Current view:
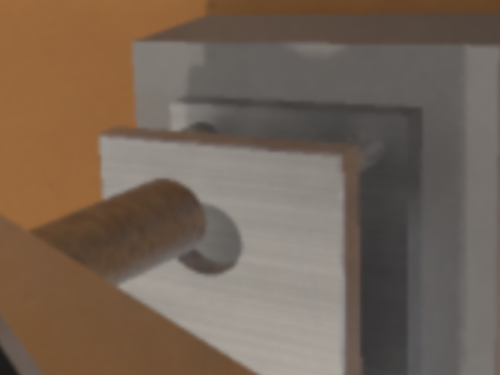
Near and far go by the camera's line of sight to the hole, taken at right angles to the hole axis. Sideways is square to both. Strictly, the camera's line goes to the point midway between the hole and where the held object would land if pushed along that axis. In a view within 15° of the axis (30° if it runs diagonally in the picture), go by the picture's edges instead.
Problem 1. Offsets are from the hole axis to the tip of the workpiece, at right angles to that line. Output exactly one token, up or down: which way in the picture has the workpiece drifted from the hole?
up
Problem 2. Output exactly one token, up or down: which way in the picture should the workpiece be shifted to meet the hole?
down
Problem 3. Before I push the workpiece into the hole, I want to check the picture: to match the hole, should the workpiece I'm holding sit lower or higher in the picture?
lower
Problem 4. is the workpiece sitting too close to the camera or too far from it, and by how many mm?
too close to the camera, 9 mm
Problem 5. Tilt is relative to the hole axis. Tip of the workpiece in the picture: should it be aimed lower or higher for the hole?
higher
